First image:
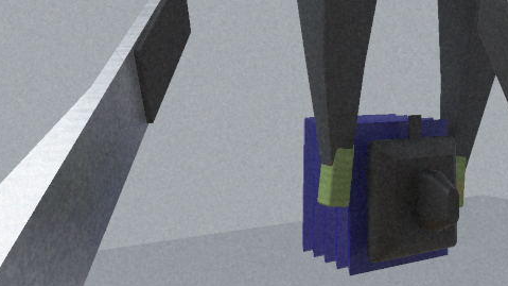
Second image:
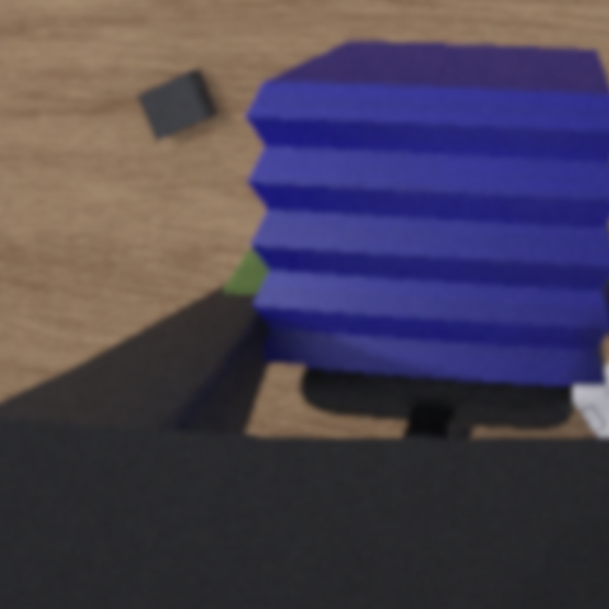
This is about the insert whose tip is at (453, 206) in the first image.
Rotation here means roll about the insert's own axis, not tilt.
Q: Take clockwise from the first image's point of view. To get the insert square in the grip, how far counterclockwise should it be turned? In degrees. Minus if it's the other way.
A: -7
